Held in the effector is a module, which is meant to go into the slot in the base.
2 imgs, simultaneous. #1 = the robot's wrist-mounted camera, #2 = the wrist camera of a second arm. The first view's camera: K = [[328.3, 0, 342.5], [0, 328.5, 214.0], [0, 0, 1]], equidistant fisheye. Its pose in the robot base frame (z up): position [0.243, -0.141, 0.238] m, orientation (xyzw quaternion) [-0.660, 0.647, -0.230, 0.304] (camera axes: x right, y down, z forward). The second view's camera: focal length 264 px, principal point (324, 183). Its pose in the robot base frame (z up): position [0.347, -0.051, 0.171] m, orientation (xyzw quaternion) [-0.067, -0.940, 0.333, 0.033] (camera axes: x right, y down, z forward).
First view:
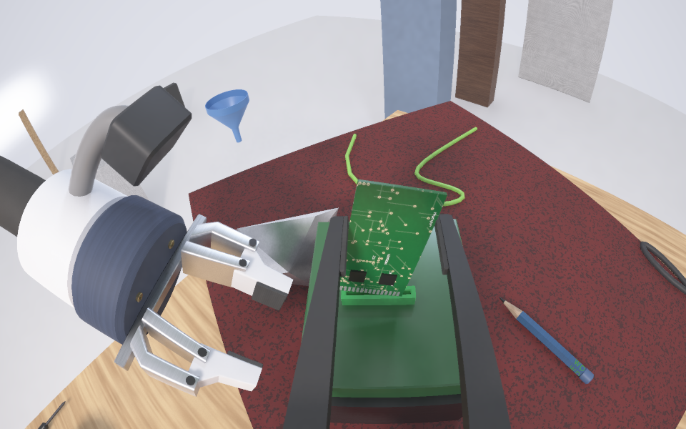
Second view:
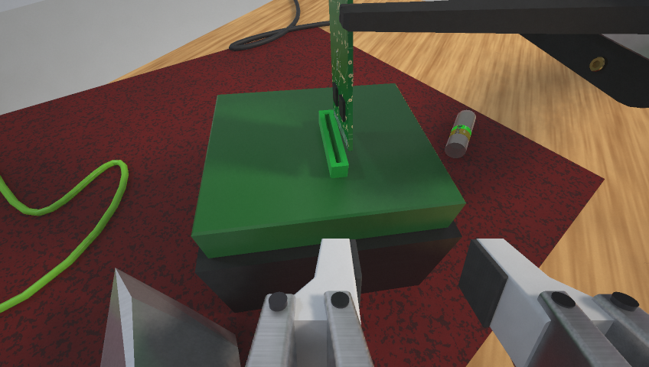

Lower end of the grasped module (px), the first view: (369, 292)
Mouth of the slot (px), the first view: (378, 292)
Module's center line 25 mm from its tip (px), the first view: (380, 260)
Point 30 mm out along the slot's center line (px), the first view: (378, 257)
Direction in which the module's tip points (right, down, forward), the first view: [-0.12, 0.72, 0.68]
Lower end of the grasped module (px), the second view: (342, 131)
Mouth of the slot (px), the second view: (332, 135)
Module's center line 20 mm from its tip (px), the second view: (341, 83)
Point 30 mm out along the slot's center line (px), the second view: (335, 70)
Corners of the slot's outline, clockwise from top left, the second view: (324, 113), (328, 113), (341, 161), (336, 162)
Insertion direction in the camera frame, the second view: [-0.02, 0.63, 0.78]
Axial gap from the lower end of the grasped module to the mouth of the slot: 5.7 mm
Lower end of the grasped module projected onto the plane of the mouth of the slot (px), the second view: (341, 141)
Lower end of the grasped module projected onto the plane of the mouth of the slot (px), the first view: (369, 298)
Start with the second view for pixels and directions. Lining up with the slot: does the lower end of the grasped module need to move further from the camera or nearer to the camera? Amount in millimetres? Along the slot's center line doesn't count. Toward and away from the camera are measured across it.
3.5 mm further
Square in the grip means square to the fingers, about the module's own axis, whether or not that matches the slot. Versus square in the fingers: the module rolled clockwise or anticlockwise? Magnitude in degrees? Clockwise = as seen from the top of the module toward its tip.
0°
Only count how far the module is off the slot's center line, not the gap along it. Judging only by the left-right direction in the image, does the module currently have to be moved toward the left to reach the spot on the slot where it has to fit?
Yes
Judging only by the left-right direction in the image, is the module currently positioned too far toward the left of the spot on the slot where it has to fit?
No
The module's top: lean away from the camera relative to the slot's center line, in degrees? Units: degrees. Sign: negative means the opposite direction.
+11
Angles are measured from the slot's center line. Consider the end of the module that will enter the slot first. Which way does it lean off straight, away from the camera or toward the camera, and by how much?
Toward the camera, 11°
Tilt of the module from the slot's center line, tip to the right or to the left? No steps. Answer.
Right
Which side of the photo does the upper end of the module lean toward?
The left.
